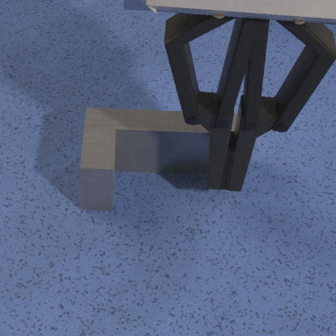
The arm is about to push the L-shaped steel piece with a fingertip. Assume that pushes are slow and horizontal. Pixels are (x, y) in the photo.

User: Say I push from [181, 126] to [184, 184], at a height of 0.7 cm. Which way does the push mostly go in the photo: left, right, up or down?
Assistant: down

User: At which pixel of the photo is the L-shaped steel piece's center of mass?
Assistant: [149, 148]

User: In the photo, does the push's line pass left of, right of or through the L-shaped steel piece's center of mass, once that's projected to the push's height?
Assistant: Right of it

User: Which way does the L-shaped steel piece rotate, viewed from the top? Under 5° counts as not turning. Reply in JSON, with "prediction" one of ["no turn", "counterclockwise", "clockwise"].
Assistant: {"prediction": "clockwise"}
